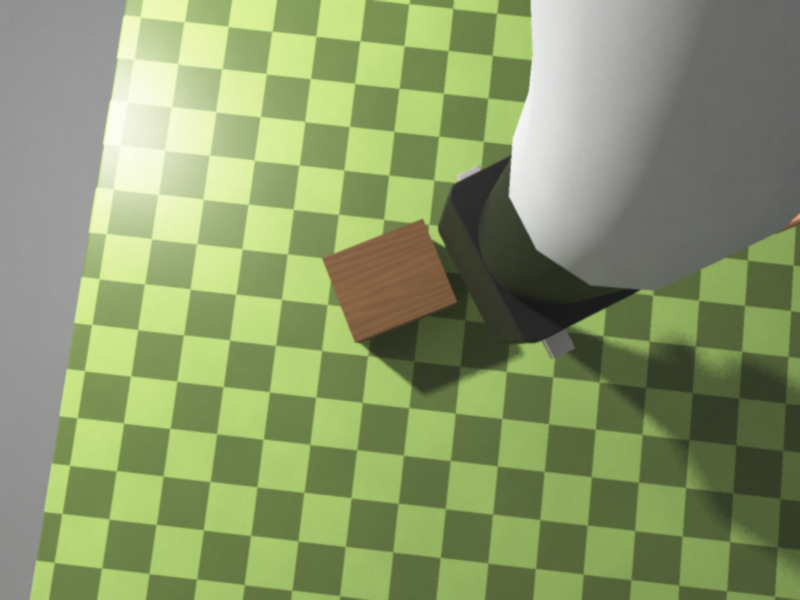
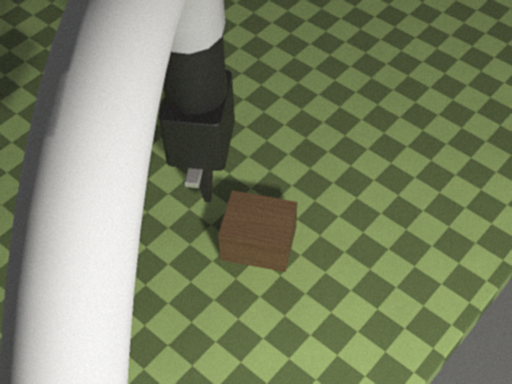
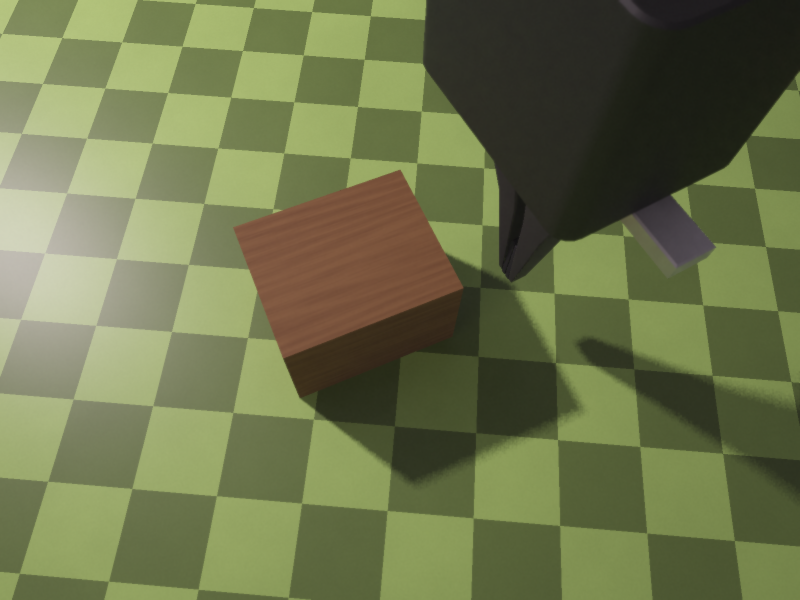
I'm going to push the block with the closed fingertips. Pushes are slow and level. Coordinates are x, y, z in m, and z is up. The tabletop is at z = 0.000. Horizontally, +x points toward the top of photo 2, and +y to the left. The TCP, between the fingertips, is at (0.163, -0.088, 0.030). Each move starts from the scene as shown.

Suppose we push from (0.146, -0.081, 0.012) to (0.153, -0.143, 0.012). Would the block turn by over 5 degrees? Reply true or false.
true

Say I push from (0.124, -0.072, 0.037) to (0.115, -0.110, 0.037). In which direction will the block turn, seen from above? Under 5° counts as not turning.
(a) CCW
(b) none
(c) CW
a

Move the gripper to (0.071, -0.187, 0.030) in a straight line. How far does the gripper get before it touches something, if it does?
About 0.024 m

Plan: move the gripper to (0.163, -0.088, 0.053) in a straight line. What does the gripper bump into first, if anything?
Nothing

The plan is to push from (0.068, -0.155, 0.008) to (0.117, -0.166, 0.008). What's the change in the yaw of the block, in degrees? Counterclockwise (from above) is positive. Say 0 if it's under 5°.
34

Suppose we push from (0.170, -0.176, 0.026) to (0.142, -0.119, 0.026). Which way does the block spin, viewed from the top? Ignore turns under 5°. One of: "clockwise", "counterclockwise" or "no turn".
counterclockwise

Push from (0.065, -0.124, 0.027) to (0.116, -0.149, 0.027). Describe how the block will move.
It slides, and turns counterclockwise by about 20° (seen from above).

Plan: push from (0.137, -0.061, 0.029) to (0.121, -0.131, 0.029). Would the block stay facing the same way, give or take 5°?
No

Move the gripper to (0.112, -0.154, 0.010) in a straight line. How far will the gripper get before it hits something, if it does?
About 0.022 m

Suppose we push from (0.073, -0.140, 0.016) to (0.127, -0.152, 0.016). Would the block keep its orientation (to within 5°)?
No

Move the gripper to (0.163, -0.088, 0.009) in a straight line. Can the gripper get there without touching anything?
Yes.
